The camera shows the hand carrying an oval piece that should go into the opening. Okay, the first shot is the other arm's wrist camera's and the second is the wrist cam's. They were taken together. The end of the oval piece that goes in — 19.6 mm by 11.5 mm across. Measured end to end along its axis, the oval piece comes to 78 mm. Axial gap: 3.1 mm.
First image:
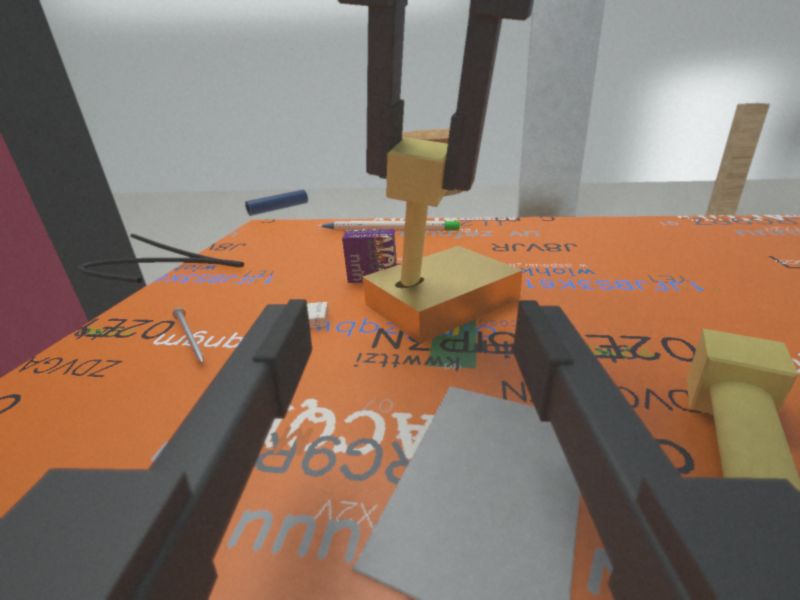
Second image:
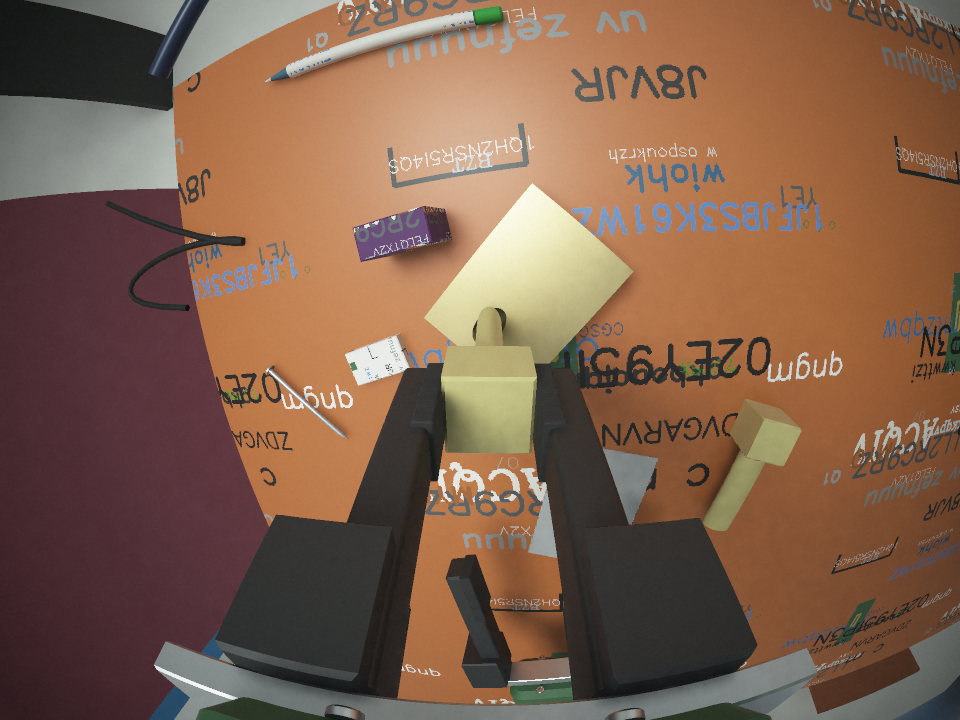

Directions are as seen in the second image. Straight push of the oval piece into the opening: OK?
No. Swing the oval piece's back end 9 degrees left and 7 degrees up in the image, pivoting on its tip. Twist it 38 degrees clockwise, as seen from its back end. Shift the oval piece 1 mm left and 1 mm down in the image. Then slide it straight in.
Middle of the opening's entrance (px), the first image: (409,282)
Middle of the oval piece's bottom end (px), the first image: (410,277)
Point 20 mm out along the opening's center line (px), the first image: (408,251)
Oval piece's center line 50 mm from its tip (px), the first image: (417,200)
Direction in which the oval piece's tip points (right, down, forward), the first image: [-0.07, 0.80, 0.60]
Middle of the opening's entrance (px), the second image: (489,326)
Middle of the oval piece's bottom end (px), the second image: (489,326)
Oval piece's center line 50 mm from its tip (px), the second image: (489,375)
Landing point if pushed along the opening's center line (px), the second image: (490,324)
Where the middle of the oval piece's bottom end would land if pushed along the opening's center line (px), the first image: (410,281)
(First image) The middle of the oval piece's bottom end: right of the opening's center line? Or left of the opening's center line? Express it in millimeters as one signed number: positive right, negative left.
1
